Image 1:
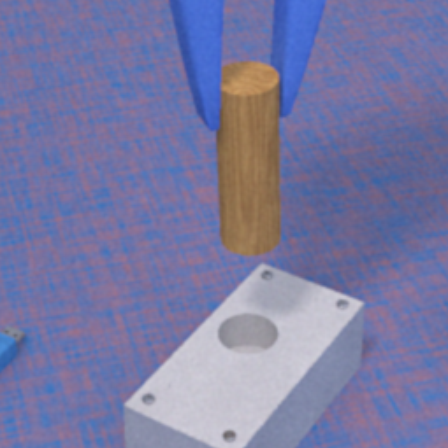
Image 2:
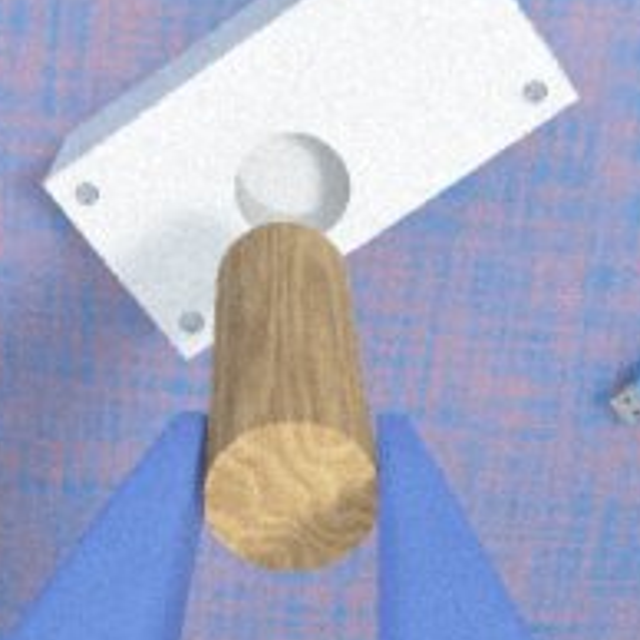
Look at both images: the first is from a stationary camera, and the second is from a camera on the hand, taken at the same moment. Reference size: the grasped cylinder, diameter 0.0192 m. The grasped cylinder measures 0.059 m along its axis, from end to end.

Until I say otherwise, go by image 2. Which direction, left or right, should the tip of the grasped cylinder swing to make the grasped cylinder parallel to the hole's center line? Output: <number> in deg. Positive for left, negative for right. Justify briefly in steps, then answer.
Tip at [283, 283]
50 mm back along its center line: [290, 459]
If it were straight, that would be at [275, 460]
The difference has a component of 14.8 px right
At about 8.85 px/mm, that's 14.8 / 8.85 = 1.7 mm
Its back end leans asin(1.7 / 50) = 2° that way, so its tip points left
Answer: -2
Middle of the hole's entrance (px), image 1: [247, 333]
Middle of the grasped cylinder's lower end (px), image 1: [250, 236]
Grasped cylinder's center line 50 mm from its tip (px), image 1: [246, 102]
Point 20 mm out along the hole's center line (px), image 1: [248, 285]
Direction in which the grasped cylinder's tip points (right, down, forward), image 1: [0.03, 0.87, 0.50]
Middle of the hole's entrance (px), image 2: [292, 188]
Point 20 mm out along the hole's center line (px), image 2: [290, 232]
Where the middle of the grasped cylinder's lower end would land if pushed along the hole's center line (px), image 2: [287, 191]
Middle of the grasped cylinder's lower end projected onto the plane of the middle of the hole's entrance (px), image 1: [249, 331]

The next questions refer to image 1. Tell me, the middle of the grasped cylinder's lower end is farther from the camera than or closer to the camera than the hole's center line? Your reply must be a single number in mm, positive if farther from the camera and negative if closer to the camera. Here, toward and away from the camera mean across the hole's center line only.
0.8

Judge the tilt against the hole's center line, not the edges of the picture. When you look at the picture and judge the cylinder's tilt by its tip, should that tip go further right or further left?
The tip should go further left.

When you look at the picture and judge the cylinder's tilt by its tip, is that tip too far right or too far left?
The tip is too far right.
